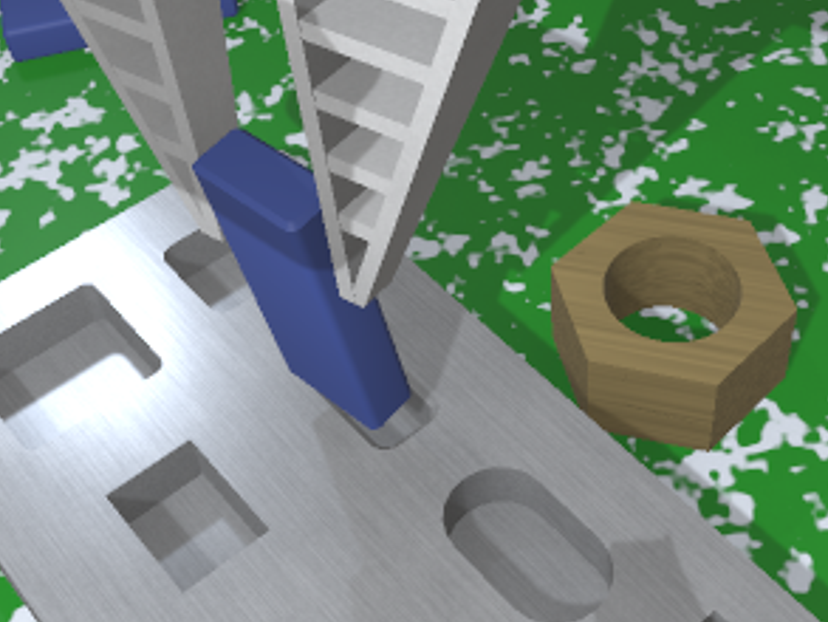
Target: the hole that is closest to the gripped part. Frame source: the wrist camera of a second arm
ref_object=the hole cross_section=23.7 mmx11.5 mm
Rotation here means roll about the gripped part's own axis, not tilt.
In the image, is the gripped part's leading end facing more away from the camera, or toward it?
Away

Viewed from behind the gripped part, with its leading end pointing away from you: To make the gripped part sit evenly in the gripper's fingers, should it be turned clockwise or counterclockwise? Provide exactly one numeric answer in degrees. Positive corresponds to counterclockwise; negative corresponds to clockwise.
+8.1
